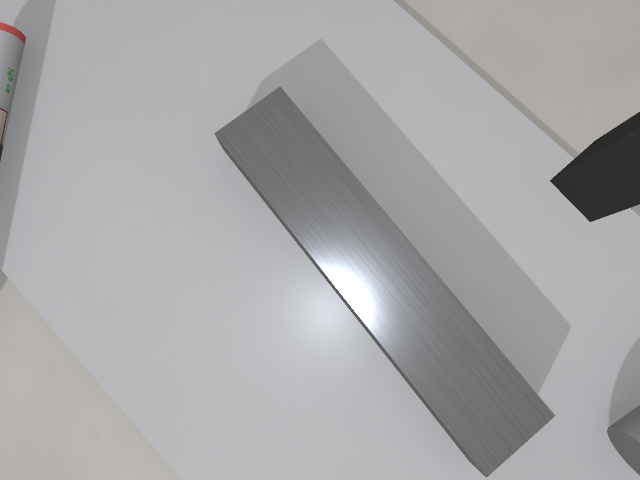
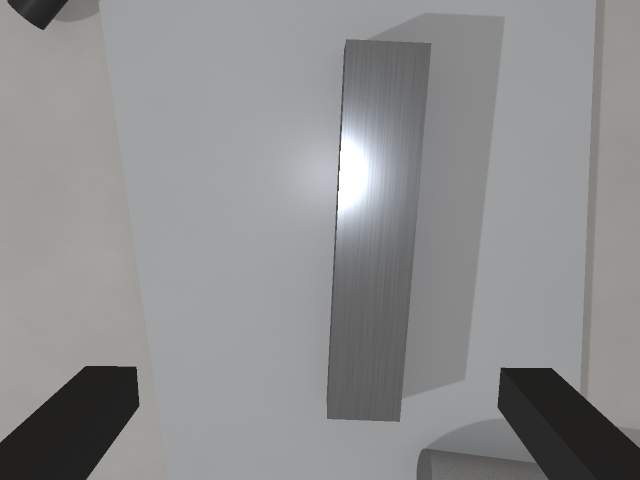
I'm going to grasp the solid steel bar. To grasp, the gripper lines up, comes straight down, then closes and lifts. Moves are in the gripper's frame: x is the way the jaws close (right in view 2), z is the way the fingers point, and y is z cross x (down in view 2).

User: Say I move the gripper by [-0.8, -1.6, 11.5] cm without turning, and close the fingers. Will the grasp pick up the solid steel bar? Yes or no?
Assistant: No

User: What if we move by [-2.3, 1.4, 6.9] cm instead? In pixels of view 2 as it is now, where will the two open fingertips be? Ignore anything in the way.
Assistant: [151, 332] and [370, 333]
